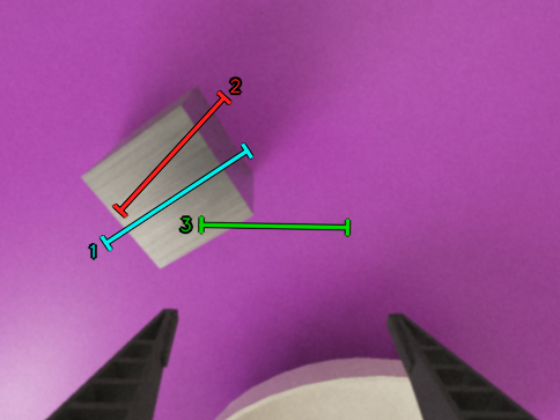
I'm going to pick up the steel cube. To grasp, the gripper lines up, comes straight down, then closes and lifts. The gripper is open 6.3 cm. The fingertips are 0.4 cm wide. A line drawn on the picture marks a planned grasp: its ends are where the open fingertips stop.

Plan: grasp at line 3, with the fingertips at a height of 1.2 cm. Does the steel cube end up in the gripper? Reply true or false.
false
